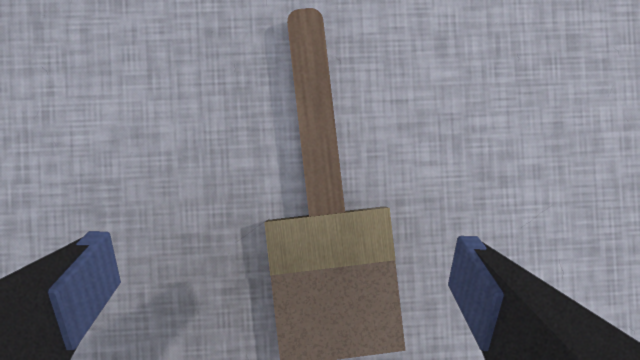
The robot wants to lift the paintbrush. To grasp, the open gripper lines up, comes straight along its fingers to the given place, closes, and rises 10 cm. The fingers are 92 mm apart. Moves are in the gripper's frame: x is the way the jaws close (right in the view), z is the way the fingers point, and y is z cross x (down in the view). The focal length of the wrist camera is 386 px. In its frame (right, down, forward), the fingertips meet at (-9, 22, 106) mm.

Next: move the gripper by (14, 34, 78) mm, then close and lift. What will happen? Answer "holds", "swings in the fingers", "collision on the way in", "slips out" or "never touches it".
holds

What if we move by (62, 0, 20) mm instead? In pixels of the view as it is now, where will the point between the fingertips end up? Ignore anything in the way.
(478, 224)

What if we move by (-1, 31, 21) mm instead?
(287, 297)

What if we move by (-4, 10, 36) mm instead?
(282, 223)
